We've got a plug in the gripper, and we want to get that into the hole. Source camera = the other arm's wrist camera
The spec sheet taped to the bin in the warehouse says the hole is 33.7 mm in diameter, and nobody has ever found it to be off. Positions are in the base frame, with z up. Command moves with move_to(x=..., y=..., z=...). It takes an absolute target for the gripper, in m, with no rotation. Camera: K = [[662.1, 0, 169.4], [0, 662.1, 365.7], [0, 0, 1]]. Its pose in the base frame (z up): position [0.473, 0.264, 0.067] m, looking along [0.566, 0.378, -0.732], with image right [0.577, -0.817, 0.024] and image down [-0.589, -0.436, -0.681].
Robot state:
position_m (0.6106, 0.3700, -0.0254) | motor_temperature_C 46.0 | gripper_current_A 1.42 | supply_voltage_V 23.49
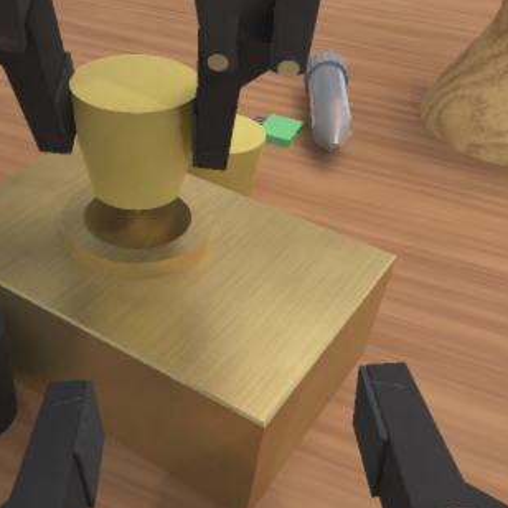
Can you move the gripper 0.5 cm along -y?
move_to(x=0.6106, y=0.3650, z=-0.0254)
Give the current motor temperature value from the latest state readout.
46.0 C
